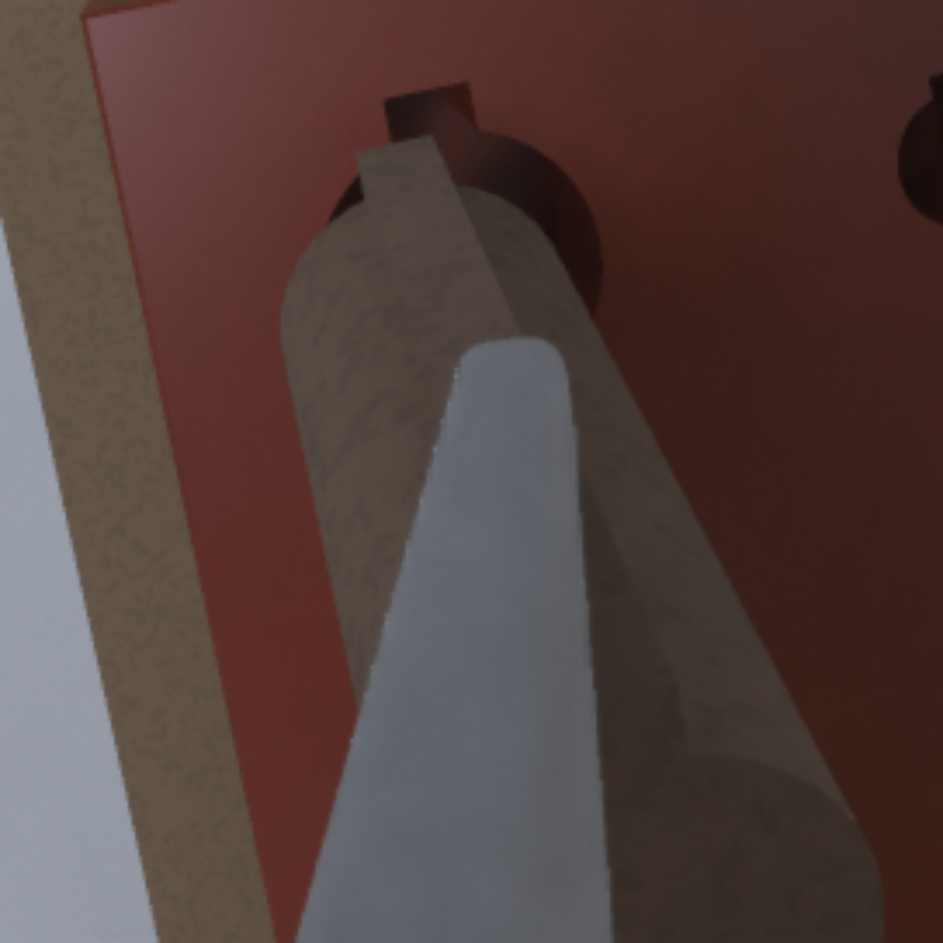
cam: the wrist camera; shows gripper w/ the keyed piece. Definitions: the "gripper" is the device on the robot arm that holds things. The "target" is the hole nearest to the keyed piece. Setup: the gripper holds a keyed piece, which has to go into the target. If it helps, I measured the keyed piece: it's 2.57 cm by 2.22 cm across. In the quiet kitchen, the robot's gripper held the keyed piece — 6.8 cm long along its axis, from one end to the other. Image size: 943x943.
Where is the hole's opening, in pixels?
(461, 272)
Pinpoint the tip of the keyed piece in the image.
(426, 318)
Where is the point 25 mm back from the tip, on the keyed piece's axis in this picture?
(486, 484)
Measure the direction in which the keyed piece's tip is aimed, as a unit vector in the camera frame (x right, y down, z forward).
[-0.22, -0.30, 0.93]
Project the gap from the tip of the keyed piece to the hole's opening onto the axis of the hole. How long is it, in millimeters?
Unclear when looking along the axis: about 2 to 21 mm. A side view would help.
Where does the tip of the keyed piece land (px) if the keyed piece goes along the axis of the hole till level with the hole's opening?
(409, 287)
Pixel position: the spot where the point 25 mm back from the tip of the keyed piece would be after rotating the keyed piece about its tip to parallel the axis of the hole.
(470, 399)
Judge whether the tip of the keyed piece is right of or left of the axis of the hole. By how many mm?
left, 4.3 mm
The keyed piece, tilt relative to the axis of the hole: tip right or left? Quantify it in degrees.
left, 3 deg
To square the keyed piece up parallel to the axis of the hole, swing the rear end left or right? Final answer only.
left
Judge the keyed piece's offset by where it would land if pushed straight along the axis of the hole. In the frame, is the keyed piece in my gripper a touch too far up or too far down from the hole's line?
down
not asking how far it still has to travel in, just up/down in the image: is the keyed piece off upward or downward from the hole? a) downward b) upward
a
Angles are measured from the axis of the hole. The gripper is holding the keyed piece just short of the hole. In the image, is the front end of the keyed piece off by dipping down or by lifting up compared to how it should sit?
up
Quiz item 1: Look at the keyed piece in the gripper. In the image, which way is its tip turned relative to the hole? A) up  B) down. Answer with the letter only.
A
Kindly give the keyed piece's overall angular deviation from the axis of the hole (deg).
14 deg
